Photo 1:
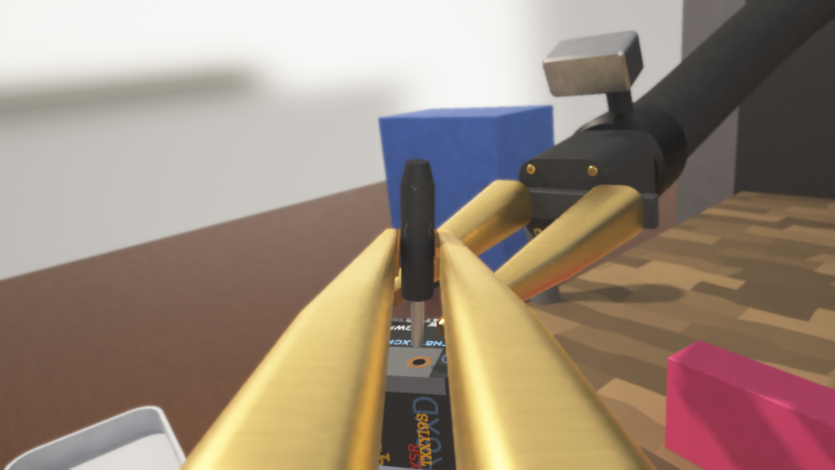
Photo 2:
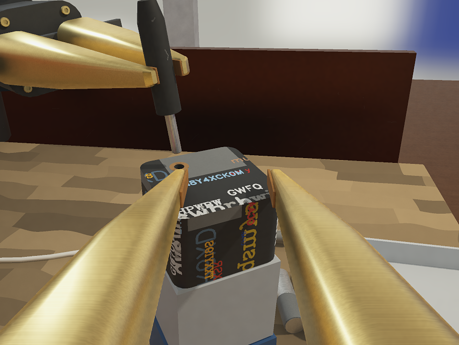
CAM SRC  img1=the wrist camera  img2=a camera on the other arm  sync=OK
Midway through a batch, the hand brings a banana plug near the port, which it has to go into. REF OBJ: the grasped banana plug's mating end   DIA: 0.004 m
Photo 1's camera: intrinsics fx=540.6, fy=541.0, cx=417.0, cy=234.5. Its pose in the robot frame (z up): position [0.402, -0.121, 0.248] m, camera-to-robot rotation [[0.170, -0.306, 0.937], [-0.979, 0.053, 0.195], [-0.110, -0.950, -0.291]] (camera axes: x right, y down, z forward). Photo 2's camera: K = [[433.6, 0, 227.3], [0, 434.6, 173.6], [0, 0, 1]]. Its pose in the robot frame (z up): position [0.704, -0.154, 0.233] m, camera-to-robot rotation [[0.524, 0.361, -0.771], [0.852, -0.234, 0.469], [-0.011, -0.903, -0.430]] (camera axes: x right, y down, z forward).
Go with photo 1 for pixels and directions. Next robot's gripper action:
Tilt the banana plug's rear end 5° to the left and 8° away from the viewer, pivoting on its tip. Shift the banana plug 1.1 mm away from the viewer. Then push it straight in.
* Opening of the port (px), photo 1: (419, 362)
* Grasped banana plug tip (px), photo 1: (417, 345)
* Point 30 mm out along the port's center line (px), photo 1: (410, 272)
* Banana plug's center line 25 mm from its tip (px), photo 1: (417, 273)
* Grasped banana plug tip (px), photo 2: (177, 152)
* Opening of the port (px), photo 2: (179, 166)
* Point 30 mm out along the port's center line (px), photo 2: (176, 97)
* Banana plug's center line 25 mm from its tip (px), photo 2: (165, 94)
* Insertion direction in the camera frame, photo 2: [-0.02, 0.87, 0.49]
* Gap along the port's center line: 6.2 mm
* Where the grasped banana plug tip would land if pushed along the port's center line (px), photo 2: (177, 165)
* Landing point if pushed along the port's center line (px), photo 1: (419, 363)
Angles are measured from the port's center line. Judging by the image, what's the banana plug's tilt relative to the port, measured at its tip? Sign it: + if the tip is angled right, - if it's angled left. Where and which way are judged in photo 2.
8°
